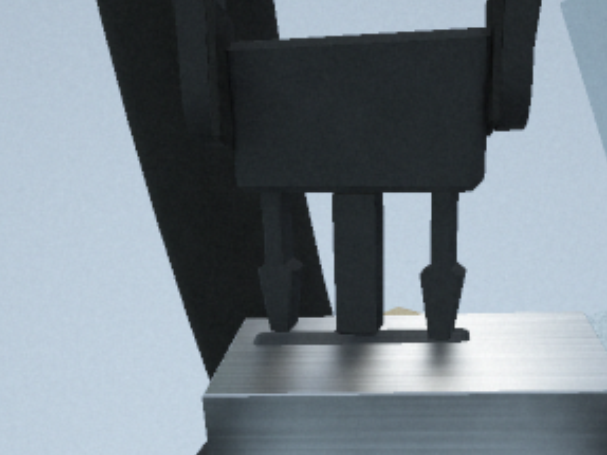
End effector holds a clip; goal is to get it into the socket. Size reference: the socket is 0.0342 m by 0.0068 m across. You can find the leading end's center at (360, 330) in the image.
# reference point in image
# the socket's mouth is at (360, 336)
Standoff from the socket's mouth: 0.2 mm

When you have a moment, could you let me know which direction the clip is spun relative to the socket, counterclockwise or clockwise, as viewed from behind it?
Clockwise

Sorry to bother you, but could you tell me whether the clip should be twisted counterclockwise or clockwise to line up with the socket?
Counterclockwise
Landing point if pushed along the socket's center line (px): (360, 331)
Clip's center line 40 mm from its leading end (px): (354, 54)

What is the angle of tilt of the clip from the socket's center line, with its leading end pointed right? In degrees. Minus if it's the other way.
0

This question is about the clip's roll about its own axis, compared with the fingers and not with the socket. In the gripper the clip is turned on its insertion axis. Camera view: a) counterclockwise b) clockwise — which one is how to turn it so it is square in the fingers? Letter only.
a

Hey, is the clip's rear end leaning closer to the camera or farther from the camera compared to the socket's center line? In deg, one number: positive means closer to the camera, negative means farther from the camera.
0
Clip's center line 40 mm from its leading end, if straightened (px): (353, 54)
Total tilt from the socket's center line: 0°
